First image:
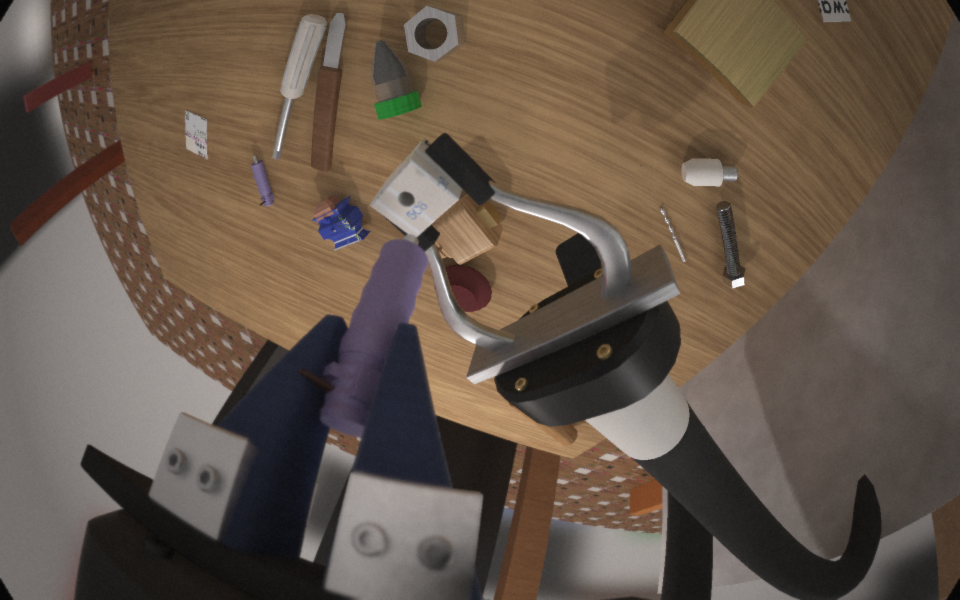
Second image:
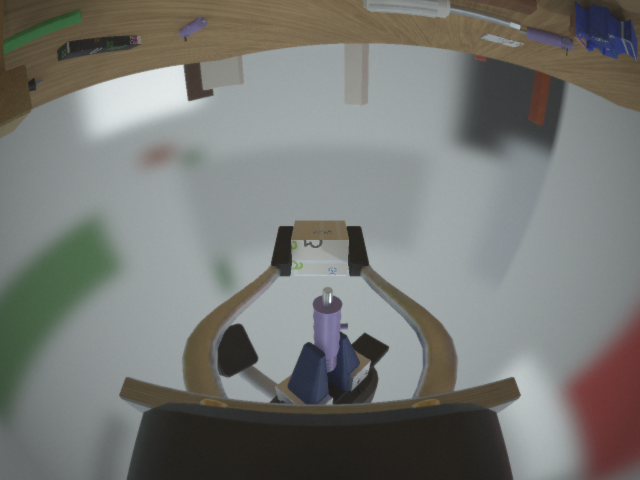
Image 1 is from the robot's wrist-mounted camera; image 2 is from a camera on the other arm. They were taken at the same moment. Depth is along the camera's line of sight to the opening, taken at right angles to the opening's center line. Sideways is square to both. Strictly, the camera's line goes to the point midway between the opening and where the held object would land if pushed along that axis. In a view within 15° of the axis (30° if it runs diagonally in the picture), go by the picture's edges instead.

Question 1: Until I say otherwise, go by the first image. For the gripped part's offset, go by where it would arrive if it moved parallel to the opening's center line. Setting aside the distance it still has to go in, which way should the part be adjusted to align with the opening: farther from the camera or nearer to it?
Nearer

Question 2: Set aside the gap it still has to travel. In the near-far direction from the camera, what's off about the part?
It's too far from the camera.

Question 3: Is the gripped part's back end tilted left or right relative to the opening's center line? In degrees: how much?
0 degrees
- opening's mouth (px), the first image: (406,199)
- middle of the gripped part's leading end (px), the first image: (411,239)
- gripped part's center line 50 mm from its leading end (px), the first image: (350,413)
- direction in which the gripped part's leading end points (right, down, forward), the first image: [0.11, -0.75, 0.66]
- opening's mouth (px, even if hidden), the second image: (320,262)
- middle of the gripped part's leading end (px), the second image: (327,289)
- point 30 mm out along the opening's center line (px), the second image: (320,314)
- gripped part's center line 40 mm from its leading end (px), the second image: (326,350)
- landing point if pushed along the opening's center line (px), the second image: (328,271)
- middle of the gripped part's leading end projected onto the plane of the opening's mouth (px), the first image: (419,220)
